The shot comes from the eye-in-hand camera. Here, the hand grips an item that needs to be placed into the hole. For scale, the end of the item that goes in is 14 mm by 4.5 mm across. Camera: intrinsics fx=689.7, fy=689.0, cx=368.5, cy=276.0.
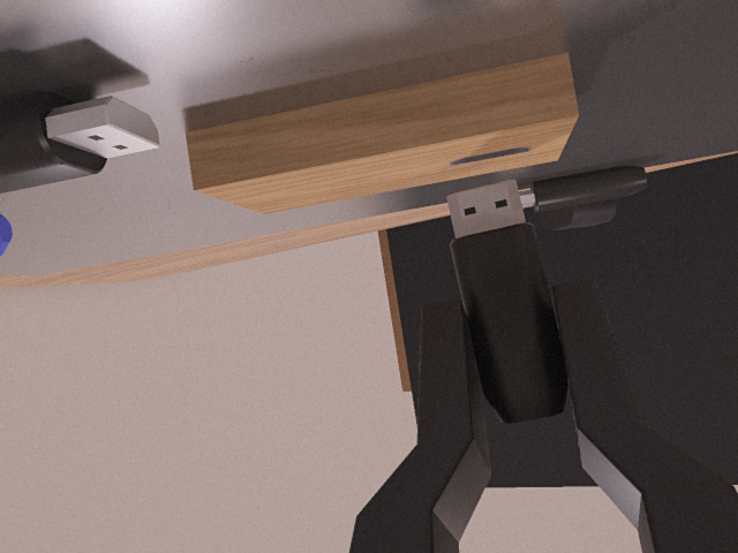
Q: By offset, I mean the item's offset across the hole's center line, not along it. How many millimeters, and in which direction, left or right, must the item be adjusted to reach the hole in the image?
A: 3 mm, right

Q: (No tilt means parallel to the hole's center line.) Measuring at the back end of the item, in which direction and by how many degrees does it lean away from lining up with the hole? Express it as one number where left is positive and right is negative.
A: -3°

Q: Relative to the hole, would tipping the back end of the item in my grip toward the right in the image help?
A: No

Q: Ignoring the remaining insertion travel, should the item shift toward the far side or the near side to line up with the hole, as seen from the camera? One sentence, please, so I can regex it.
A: It should shift toward the near side.

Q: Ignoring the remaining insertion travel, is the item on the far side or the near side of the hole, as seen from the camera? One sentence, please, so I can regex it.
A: It is on the far side.
